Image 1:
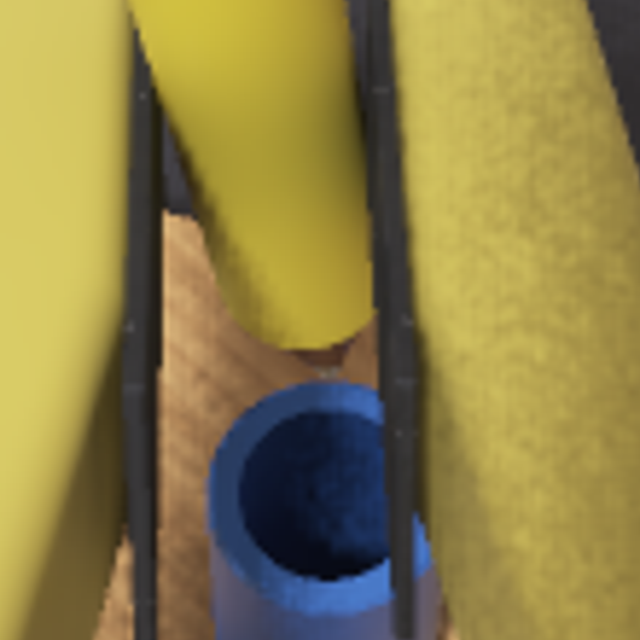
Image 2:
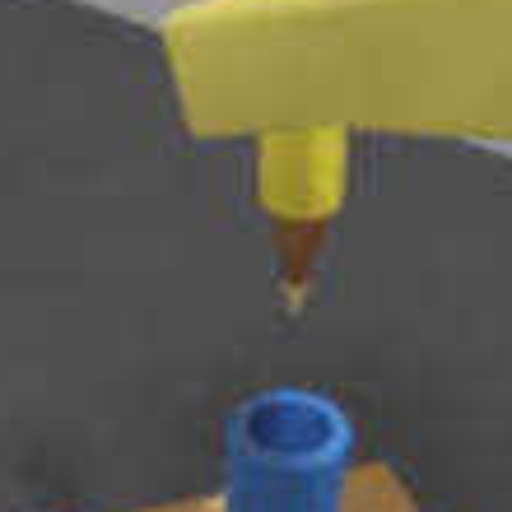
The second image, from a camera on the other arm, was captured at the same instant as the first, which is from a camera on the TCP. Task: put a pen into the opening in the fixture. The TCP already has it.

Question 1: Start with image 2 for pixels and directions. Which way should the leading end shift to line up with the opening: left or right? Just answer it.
Right

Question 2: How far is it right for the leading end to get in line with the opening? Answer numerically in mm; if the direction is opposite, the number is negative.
1

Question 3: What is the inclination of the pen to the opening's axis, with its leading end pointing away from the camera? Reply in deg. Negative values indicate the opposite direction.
5

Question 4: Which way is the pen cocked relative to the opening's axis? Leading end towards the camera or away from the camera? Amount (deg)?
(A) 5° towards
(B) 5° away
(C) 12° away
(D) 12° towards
B

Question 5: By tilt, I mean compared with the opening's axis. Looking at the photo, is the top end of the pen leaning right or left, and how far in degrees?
Left, 3°

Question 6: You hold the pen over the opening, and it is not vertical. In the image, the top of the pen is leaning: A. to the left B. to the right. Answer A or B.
A

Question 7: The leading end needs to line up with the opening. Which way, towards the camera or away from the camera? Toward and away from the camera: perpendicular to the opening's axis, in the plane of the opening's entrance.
Towards

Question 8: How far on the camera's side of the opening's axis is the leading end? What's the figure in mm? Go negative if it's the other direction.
-1
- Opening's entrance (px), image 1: (328, 494)
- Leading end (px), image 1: (329, 371)
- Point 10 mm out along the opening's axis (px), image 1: (329, 436)
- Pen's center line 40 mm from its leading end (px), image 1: (260, 91)
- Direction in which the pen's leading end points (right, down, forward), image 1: [0.10, 0.42, 0.90]
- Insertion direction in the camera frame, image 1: [0.02, 0.45, 0.89]
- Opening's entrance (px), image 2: (289, 427)
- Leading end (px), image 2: (295, 307)
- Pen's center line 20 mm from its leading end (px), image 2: (301, 170)
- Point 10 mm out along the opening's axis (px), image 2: (296, 362)
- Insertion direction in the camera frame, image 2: [-0.02, 0.73, 0.69]
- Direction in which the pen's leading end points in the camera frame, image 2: [0.04, 0.67, 0.74]
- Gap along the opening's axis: 17 mm
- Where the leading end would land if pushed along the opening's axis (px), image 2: (283, 422)
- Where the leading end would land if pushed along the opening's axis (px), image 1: (327, 474)
